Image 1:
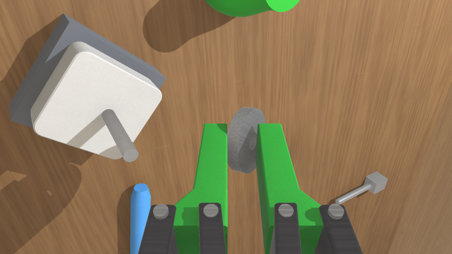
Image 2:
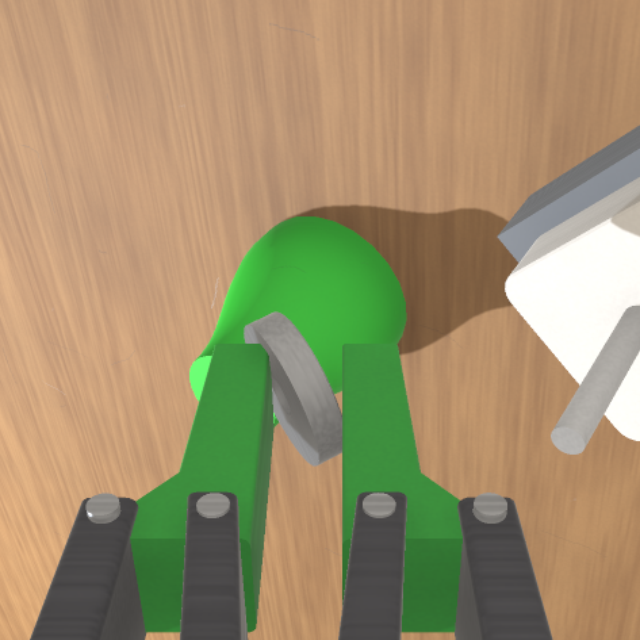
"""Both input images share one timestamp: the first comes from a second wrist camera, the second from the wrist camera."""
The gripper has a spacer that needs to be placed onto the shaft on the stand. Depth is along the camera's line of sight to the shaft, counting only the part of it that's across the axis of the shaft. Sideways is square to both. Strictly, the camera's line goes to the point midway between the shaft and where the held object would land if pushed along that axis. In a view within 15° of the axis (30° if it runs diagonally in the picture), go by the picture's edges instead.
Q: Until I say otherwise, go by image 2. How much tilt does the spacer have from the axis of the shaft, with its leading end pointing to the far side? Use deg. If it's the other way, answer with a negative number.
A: -21
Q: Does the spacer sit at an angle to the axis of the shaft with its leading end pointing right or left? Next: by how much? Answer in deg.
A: Right, 25°
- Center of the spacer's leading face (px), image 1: (240, 138)
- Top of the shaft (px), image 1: (131, 155)
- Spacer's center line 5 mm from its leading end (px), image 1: (251, 140)
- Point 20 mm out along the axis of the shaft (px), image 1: (147, 185)
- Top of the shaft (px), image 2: (567, 440)
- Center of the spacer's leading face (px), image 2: (309, 381)
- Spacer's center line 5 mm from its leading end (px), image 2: (284, 394)
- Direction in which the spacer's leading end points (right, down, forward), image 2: [0.87, -0.44, 0.23]
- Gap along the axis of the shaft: 10.5 mm
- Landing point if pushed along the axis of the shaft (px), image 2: (339, 347)
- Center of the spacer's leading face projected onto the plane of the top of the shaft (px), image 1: (228, 127)
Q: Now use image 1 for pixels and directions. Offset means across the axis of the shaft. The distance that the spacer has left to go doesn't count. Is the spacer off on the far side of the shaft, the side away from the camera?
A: Yes
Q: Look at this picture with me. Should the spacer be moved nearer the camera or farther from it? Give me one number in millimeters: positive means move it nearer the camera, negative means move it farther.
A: +21.7 mm
